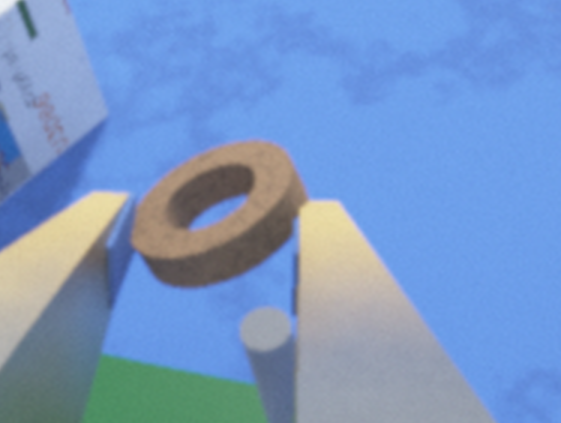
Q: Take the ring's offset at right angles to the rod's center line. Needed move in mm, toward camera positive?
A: 3.1 mm
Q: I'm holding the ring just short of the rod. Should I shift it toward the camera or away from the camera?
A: I should shift it toward the camera.
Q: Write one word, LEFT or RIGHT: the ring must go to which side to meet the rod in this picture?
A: RIGHT
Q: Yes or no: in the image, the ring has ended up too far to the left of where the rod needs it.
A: Yes
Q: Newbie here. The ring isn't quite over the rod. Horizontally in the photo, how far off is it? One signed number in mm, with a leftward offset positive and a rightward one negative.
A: +1.2 mm
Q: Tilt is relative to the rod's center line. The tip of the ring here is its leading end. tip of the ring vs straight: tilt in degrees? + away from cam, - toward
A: -17.1°
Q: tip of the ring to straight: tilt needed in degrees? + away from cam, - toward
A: +17.1°
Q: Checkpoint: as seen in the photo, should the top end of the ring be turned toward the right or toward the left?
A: right
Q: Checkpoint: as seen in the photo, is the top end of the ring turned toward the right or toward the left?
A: left
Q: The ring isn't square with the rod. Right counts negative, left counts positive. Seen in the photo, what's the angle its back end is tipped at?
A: 11.1°
